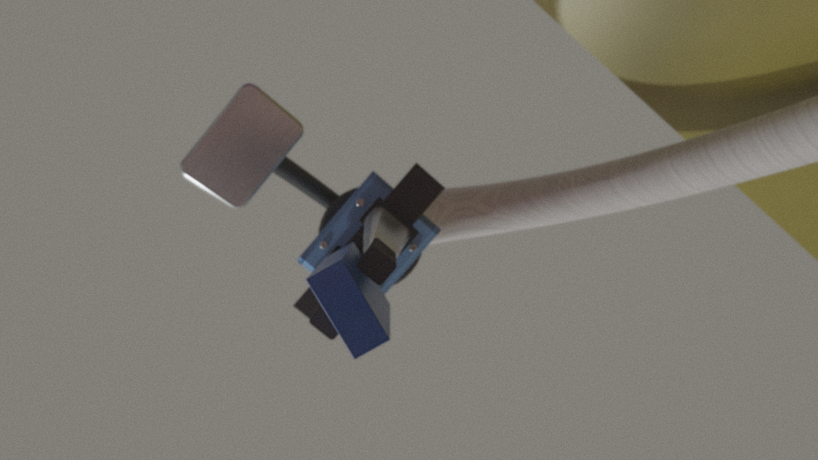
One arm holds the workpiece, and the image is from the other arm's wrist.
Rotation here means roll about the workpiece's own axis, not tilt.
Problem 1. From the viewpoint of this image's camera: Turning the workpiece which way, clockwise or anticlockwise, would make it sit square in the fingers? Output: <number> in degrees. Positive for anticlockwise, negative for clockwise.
19.9

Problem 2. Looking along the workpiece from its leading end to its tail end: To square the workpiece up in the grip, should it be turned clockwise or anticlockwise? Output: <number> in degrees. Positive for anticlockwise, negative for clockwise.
19.9

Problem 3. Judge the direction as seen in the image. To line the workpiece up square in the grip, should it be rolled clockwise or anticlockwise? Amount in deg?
Anticlockwise, 19.9°

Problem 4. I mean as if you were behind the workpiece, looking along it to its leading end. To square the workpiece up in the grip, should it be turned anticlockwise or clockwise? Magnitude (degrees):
Clockwise, 19.9°
